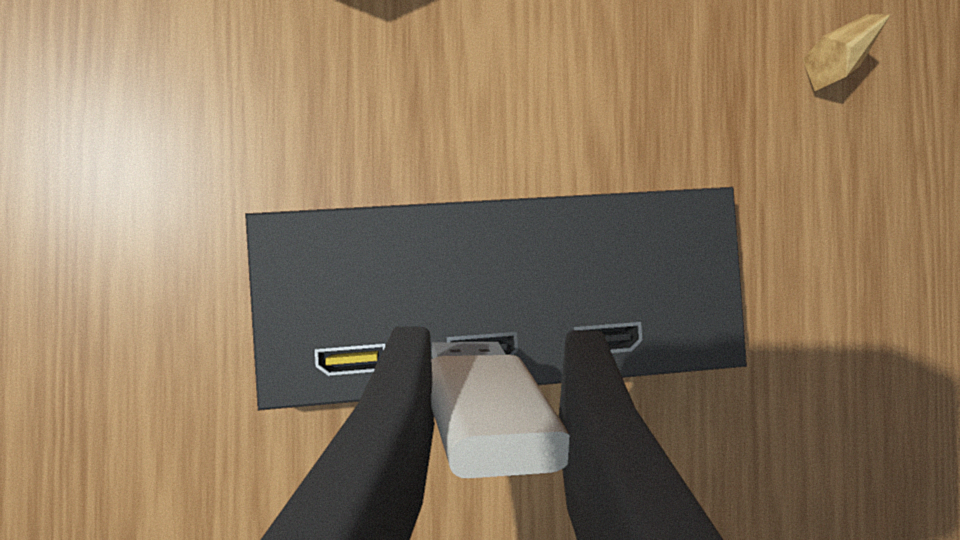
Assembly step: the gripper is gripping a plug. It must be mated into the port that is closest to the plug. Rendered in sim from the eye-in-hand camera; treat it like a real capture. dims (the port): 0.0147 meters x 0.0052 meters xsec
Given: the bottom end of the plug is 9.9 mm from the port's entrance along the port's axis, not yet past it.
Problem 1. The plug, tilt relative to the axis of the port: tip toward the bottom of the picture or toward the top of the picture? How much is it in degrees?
Up, 19°
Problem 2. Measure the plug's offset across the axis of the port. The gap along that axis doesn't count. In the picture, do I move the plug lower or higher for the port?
Move it lower in the picture.
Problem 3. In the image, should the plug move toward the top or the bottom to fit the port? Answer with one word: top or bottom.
bottom
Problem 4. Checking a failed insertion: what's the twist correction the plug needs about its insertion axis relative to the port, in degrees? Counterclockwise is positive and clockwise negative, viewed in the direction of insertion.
6°
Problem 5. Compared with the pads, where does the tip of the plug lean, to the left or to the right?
Left
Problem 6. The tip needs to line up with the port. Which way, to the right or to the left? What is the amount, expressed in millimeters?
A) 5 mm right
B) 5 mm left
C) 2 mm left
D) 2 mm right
A
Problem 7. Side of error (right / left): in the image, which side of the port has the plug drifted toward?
Left
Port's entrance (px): [482, 349]
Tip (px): [464, 351]
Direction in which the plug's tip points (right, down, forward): [-0.23, -0.31, 0.92]
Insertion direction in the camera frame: [-0.11, 0.02, 0.99]
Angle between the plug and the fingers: 19°
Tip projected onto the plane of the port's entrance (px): [460, 346]
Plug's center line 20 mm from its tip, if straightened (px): [473, 364]
